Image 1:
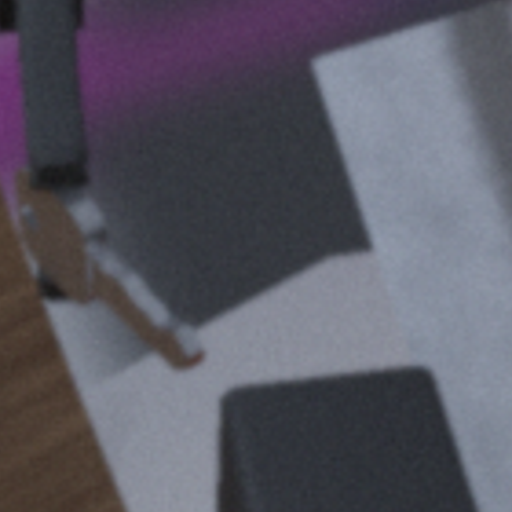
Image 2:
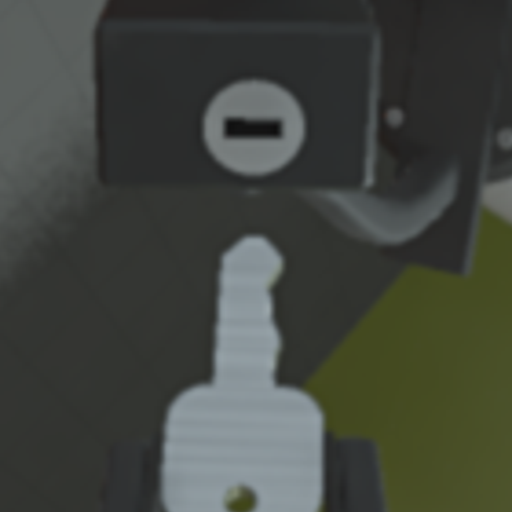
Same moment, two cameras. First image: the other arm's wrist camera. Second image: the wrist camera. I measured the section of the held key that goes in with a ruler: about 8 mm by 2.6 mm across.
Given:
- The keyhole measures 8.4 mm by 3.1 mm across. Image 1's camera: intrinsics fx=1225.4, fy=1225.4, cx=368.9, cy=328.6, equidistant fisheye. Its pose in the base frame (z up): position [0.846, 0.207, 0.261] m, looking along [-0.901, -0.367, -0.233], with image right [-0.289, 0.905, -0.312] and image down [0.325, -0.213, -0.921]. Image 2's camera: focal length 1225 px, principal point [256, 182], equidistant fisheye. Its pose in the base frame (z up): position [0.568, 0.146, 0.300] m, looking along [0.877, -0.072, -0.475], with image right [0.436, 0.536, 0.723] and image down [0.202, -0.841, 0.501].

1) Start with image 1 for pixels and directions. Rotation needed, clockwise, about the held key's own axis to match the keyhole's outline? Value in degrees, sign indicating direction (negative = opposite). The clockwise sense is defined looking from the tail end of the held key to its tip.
2

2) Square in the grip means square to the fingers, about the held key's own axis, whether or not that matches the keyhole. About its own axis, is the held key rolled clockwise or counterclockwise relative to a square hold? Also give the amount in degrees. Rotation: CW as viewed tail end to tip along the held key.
1° counterclockwise

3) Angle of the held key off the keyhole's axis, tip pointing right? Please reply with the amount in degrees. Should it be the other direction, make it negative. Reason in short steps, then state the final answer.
Tip at [196, 359]
30 mm back along its center line: [65, 236]
If it were straight, that would be at [167, 199]
The difference has a component of 105.7 px left
At about 6.84 px/mm, that's 105.7 / 6.84 = 15.5 mm
Its tail end leans asin(15.5 / 30) = 31° that way, so its tip points right
=> 31

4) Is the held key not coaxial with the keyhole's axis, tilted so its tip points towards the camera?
no

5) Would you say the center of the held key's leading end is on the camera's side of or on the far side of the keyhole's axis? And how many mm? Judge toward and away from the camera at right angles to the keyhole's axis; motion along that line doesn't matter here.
1.8 mm to the camera's side

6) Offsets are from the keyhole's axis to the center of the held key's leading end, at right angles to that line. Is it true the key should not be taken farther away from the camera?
No
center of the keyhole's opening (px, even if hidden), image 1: [294, 455]
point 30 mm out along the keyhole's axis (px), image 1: [252, 277]
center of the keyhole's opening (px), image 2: [253, 128]
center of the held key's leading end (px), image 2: [255, 243]
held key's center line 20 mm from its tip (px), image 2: [247, 380]
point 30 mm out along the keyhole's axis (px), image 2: [255, 219]
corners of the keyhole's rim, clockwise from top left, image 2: [224, 117], [284, 118], [283, 138], [223, 137]
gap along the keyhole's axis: 16.5 mm
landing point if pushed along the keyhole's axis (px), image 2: [254, 192]
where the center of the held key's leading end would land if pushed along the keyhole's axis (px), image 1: [216, 464]

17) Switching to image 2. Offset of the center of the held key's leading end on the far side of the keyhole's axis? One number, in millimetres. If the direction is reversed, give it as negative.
9.9

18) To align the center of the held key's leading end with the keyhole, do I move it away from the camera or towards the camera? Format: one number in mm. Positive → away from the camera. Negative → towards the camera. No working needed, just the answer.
-9.9
